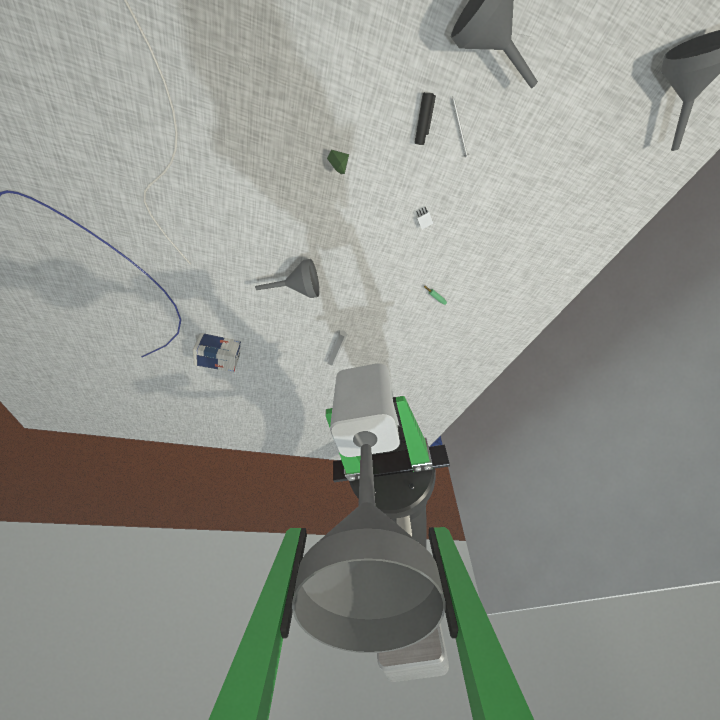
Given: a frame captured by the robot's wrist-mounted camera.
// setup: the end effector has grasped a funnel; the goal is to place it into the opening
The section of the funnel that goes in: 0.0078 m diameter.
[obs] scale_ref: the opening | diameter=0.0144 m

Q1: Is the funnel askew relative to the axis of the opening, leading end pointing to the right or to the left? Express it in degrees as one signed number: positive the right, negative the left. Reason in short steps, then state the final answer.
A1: Leading end at (366, 448)
50 mm back along its center line: (367, 524)
If it were straight, that would be at (367, 538)
The difference has a component of 0.0 px to the right
At about 2.31 px/mm, that's 0.0 / 2.31 = 0.0 mm
Its rear end leans asin(0.0 / 50) = 0° that way
Answer: 0

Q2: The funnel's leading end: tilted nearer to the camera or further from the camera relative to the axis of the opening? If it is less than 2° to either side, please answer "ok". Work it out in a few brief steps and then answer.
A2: If it were straight, the funnel would be seen about 50° from end-on
It's seen about 39° from end-on
Its rear end leans 50 - 39 = 11° nearer to the camera, so its leading end points further from the camera
Answer: Further

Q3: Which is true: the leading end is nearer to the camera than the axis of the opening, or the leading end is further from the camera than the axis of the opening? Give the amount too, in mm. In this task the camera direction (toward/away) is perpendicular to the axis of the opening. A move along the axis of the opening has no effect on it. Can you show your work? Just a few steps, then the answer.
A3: Leading end at (366, 448), opening at (365, 439)
Gap along the axis ≈ 2.7 mm
Pushed straight in, it lands at (366, 444)
Its miss has a component of 4.9 px further from the camera
Scale that way ≈ 1.18 px/mm
Offset = 4.9 / 1.18 = 4.2 mm
Answer: Further, 4.2 mm

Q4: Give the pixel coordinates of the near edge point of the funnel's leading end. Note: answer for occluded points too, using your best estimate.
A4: (366, 444)

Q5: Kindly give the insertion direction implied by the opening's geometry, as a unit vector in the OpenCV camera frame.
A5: [0.01, -0.55, 0.84]

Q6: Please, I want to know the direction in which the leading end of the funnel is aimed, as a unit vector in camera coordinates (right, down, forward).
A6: [0.01, -0.38, 0.93]

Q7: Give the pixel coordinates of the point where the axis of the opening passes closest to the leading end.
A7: (365, 443)
